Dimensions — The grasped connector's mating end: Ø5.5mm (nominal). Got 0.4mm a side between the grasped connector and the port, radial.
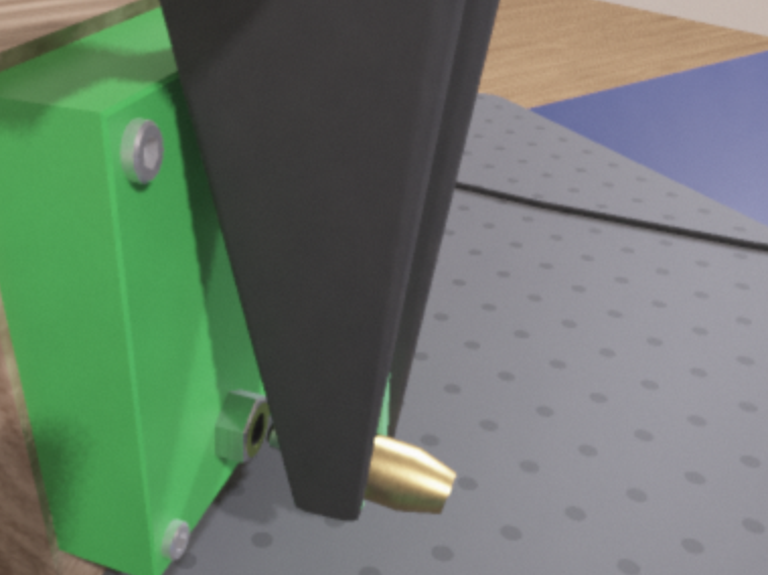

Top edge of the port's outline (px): (262, 413)
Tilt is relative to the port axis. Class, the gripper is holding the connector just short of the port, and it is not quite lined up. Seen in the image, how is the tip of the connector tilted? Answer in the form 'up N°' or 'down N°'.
up 4.3°
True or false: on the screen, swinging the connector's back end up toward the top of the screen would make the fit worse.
False
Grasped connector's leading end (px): (270, 431)
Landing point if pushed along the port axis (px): (259, 428)
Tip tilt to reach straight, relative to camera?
4.1° away from the camera.
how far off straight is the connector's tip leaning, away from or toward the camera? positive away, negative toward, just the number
-4.1°
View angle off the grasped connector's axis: 77.5 deg
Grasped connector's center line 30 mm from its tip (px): (433, 488)
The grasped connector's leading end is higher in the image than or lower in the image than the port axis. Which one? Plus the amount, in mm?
Higher, 0.4 mm
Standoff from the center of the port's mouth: 2.2 mm
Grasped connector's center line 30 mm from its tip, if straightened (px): (437, 475)
